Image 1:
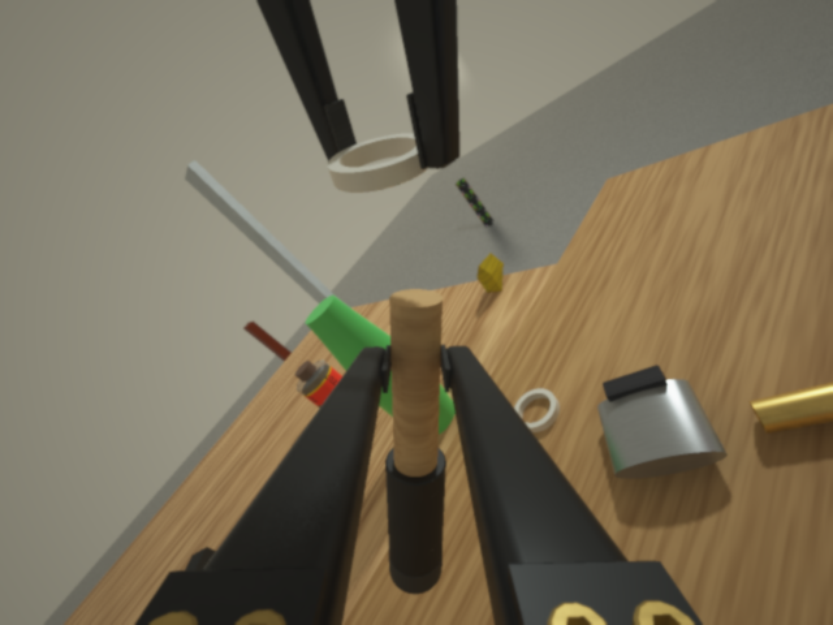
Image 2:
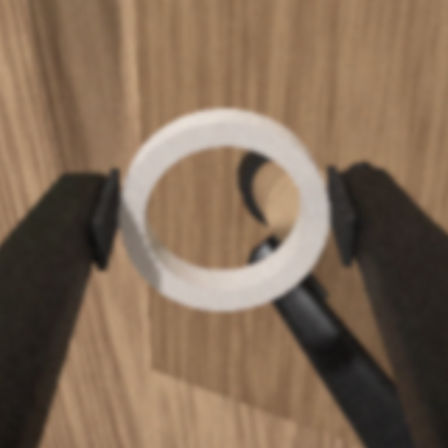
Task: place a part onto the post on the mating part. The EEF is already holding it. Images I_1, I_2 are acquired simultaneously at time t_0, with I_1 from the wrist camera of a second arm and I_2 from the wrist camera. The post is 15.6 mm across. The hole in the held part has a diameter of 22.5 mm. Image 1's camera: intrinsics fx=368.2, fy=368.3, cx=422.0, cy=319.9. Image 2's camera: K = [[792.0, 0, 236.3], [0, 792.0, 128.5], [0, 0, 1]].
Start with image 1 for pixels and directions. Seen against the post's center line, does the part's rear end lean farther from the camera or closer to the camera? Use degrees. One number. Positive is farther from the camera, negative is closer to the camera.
-17

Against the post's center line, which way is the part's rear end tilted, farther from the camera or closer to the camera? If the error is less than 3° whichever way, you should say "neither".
Closer

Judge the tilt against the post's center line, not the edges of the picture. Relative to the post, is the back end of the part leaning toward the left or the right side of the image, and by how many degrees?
Toward the left side, 13 degrees

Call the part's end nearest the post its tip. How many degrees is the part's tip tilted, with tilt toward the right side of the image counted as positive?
13°

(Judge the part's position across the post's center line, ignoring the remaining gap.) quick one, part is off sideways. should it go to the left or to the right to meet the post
to the right

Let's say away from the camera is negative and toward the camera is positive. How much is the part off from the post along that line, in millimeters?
-14 mm

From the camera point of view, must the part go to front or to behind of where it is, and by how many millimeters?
To front, 14 mm
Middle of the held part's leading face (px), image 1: (383, 170)
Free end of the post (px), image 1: (416, 297)
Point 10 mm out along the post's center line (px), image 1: (416, 264)
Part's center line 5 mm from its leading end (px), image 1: (378, 153)
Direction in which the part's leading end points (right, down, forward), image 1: [0.19, 0.74, 0.64]
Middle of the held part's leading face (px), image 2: (223, 203)
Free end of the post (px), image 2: (307, 209)
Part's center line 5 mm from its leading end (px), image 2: (224, 219)
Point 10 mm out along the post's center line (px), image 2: (313, 214)
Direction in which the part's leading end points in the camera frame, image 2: [-0.05, -0.35, 0.94]
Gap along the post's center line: 34 mm
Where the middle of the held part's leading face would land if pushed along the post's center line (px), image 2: (222, 188)
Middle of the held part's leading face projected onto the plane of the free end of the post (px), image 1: (386, 283)
